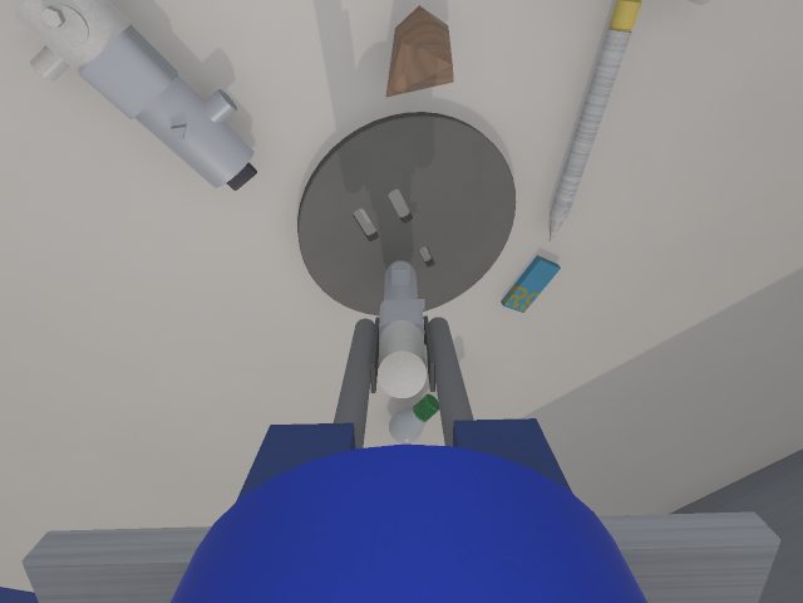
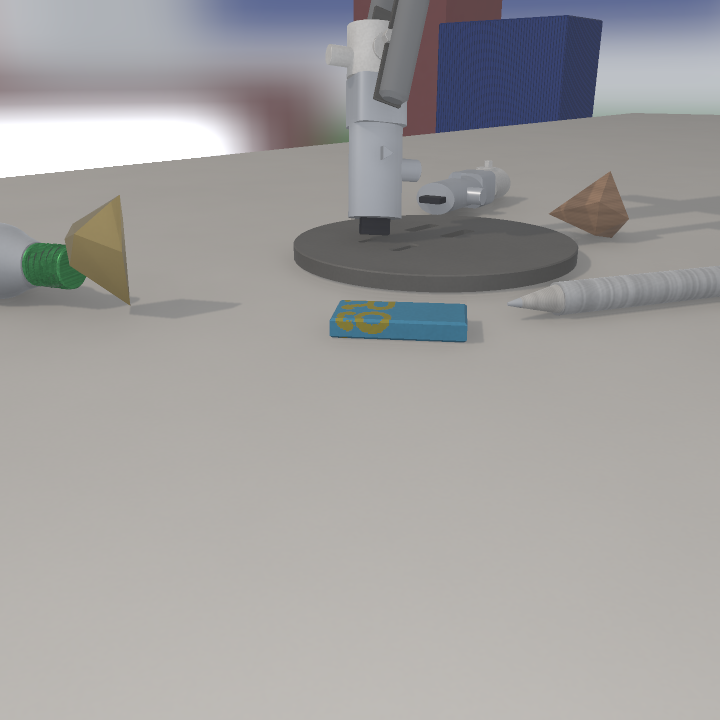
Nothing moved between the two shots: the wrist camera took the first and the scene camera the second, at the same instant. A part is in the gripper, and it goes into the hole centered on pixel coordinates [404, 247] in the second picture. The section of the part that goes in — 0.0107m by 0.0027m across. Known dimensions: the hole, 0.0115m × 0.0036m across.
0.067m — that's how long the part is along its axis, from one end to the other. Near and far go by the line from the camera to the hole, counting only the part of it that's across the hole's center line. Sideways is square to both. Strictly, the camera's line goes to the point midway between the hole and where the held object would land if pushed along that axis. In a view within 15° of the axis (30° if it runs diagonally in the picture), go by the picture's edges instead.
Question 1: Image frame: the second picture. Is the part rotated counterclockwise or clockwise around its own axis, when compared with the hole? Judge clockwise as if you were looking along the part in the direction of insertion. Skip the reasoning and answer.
Clockwise
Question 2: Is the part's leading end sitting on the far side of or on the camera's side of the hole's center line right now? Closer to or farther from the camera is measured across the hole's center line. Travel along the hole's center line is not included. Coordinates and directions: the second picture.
Far side
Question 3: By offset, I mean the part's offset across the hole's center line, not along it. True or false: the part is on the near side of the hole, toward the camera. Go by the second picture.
False
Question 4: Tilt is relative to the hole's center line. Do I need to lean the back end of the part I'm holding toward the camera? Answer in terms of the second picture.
Yes.
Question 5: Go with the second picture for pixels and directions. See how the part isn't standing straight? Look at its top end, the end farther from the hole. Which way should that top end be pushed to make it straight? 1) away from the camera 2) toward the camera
2
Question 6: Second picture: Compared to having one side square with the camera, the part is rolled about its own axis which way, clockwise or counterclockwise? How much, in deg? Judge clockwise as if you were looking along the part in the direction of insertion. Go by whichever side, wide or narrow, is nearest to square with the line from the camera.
Counterclockwise, 23.2°
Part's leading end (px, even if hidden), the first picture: [400, 272]
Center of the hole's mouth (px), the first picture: [427, 257]
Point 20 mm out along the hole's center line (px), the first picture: [441, 283]
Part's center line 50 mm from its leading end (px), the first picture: [401, 342]
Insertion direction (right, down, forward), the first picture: [-0.26, -0.61, 0.75]
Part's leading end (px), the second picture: [374, 234]
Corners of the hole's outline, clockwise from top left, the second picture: [388, 249], [411, 243], [419, 245], [396, 251]
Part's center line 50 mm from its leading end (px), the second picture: [376, 81]
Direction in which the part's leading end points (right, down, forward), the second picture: [-0.01, 0.99, 0.11]
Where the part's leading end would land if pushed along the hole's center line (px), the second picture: [374, 240]
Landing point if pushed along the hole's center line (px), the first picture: [399, 270]
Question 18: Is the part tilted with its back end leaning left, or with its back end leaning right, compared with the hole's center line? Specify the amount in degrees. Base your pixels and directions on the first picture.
Left, 10.2°
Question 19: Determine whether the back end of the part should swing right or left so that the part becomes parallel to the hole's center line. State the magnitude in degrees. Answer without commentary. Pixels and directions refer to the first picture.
Right, 10.2°
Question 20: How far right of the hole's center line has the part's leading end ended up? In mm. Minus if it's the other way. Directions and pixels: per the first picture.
-13.9
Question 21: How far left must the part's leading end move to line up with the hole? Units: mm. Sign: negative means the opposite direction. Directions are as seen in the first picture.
-13.9
